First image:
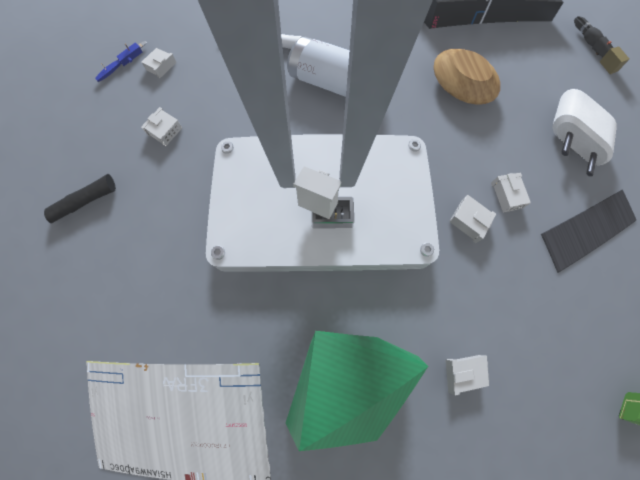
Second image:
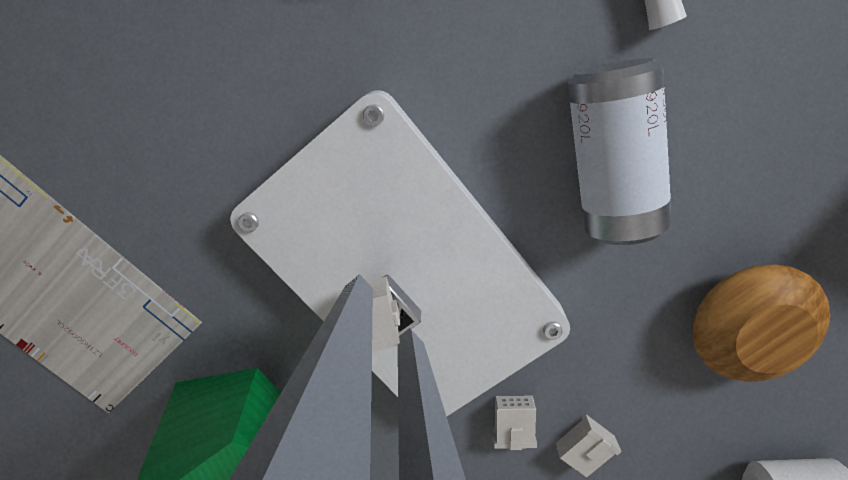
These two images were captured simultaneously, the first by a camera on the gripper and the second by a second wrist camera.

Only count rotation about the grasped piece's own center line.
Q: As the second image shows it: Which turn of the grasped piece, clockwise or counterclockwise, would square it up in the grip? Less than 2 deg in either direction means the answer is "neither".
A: Counterclockwise
